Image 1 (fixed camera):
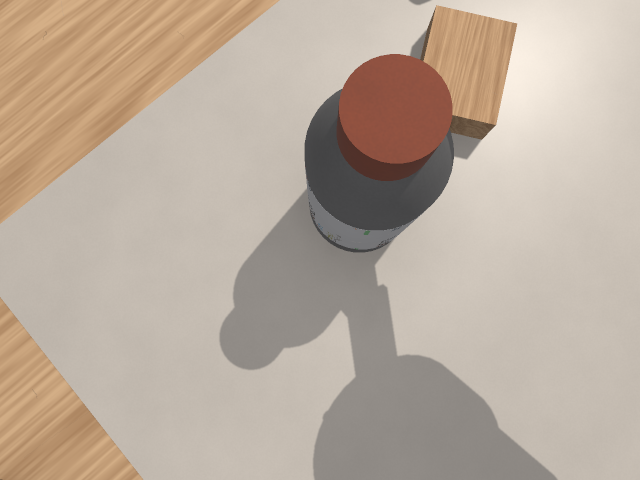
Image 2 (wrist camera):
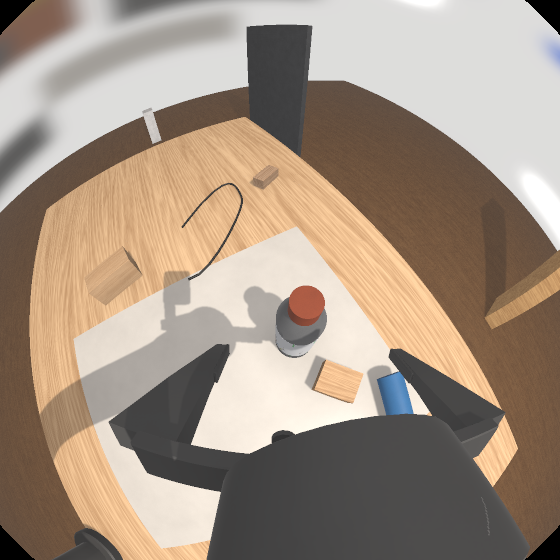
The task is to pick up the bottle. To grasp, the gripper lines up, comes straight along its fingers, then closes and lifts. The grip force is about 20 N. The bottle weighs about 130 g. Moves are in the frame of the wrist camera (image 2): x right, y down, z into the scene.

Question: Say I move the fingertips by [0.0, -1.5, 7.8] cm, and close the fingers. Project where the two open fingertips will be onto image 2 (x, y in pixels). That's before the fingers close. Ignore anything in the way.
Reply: [249, 305] and [350, 310]

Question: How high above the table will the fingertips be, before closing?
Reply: 10.4 cm

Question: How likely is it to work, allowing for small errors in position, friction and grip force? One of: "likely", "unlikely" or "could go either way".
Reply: likely
